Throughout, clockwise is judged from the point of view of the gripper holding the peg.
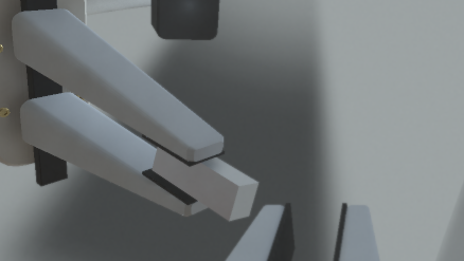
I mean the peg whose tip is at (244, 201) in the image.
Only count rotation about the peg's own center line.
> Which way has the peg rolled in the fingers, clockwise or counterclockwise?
counterclockwise
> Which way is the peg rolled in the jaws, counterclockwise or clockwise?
counterclockwise
